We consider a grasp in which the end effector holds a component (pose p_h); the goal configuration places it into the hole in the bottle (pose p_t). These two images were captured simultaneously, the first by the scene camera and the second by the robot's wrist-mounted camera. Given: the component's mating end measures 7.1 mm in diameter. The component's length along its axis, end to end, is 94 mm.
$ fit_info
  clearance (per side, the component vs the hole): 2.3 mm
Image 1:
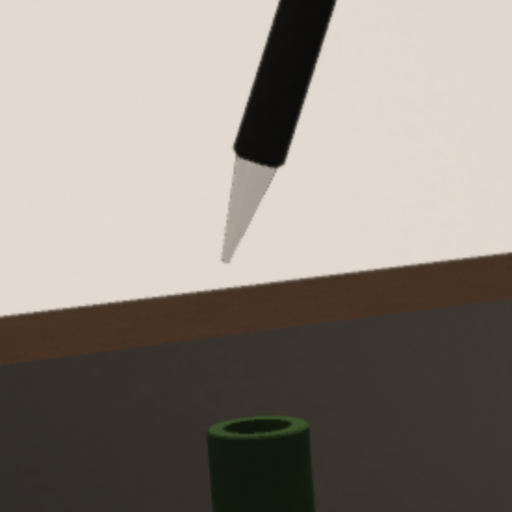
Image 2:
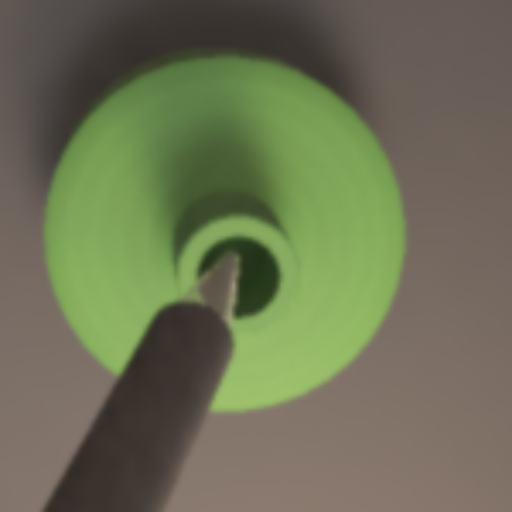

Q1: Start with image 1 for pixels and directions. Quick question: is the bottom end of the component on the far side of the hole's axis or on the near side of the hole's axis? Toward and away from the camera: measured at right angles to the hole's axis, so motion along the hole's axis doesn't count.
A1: Near side
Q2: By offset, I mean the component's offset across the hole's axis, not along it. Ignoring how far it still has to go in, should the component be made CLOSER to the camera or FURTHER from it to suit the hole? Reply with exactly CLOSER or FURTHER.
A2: FURTHER
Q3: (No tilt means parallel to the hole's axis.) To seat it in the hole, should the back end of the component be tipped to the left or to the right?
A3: left
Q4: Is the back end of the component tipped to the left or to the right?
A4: right
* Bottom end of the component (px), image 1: [225, 261]
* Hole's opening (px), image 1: [257, 426]
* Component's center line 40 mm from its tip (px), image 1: [299, 26]
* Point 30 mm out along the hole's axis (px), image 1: [244, 250]
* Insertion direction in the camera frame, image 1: [0.08, 0.99, 0.11]
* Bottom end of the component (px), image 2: [232, 257]
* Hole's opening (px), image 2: [238, 277]
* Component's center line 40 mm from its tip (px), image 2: [124, 472]
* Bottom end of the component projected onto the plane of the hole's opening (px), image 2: [214, 203]
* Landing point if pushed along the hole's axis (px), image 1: [238, 440]
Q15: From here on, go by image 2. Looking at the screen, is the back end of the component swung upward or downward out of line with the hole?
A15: downward
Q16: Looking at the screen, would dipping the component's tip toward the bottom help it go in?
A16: Yes
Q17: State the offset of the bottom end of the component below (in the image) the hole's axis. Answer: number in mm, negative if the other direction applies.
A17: -10
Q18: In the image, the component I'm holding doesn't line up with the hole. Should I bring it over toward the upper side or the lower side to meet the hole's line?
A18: lower
